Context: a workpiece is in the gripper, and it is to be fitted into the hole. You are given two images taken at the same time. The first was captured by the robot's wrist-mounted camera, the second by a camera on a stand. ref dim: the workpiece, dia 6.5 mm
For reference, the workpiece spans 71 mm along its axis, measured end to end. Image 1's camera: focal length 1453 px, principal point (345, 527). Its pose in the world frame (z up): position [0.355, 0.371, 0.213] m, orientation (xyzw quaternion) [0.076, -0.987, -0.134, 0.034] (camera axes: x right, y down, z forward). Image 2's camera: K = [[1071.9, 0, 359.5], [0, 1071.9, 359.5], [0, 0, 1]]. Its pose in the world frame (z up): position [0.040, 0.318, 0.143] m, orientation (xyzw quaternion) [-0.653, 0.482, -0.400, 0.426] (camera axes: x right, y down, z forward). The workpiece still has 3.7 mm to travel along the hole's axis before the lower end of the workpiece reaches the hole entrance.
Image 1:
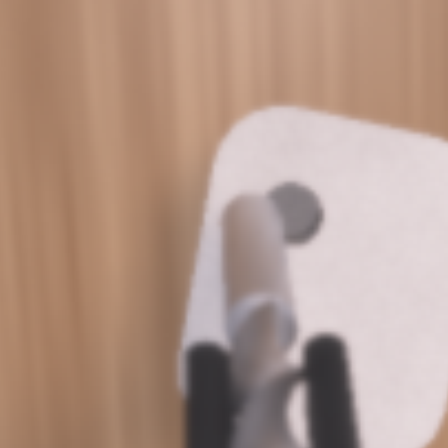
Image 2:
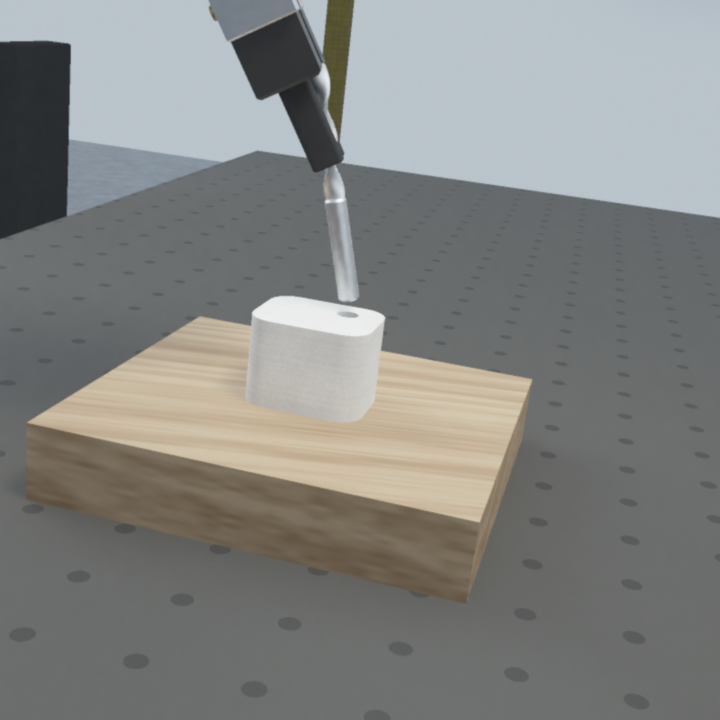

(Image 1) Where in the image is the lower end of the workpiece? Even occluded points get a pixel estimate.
(251, 220)
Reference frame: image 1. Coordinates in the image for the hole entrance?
(291, 214)
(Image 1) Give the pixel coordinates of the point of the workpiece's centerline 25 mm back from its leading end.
(259, 303)
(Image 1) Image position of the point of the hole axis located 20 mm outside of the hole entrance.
(293, 227)
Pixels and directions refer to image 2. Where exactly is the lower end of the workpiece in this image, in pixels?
(349, 299)
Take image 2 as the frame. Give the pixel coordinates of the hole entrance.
(348, 314)
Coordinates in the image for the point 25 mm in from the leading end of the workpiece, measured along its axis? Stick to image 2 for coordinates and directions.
(338, 221)
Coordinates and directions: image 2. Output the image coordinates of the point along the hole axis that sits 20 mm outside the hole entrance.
(355, 251)
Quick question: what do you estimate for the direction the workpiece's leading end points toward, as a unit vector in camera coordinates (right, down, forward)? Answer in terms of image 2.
[0.13, 0.93, 0.34]
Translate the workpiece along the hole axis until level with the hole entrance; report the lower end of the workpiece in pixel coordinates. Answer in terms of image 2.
(347, 310)
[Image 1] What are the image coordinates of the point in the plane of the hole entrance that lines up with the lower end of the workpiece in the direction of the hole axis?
(251, 218)
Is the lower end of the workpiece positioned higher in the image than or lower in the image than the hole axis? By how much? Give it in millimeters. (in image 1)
0.3 mm lower
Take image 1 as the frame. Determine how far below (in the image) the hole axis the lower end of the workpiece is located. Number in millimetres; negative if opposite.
0.3
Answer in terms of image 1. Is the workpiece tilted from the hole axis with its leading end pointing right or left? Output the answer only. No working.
left
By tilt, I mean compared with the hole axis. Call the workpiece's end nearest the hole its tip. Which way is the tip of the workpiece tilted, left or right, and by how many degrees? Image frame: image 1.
Left, 2 degrees
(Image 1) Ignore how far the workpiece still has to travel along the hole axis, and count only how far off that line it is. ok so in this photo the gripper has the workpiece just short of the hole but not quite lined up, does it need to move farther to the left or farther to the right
farther to the right
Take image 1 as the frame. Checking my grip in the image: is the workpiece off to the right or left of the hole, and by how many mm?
Left, 4.4 mm
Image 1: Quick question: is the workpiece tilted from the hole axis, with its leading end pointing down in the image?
no
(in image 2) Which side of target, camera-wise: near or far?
Far.
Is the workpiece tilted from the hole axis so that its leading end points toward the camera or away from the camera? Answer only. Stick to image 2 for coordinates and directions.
away
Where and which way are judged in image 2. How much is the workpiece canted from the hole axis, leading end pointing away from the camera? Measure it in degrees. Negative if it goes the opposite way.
2
